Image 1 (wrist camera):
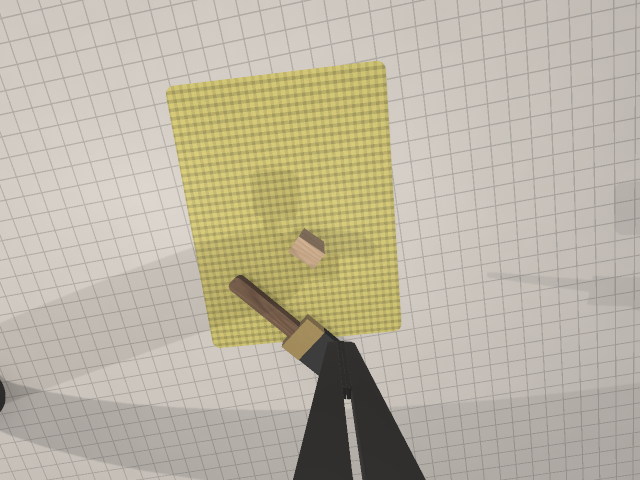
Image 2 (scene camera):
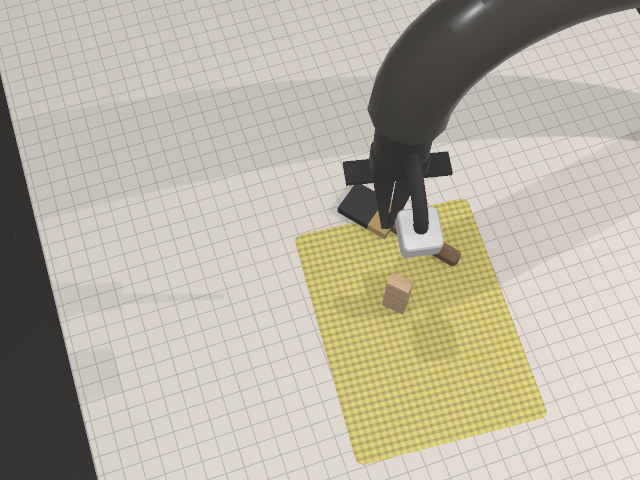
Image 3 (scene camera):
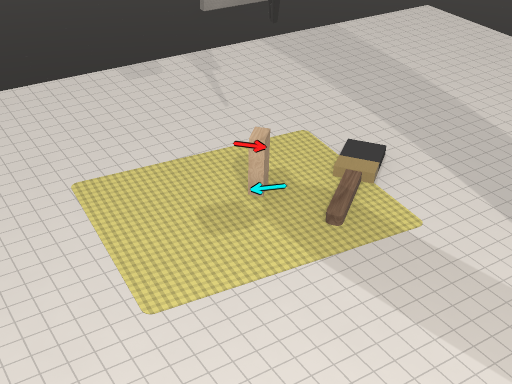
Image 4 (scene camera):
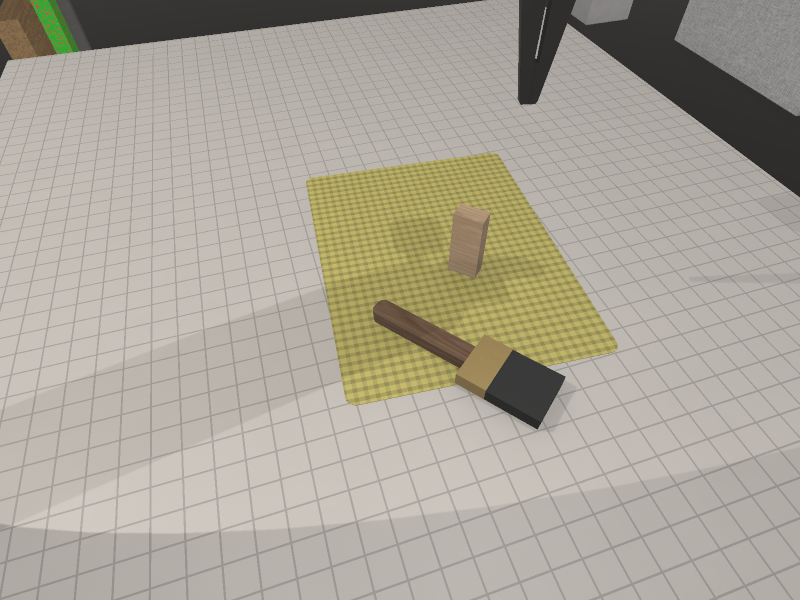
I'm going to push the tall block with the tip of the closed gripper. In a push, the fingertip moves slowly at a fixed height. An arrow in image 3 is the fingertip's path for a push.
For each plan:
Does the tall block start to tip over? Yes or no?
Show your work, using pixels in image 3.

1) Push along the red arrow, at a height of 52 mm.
Center of mass: (258, 161)
Path: (235, 143) to (263, 147)
The push is 52 mm up, and the edge of the base is 8 mm past the center of mass.
Tipping takes table friction over about 0.2, and most tables have more.
Answer: Yes
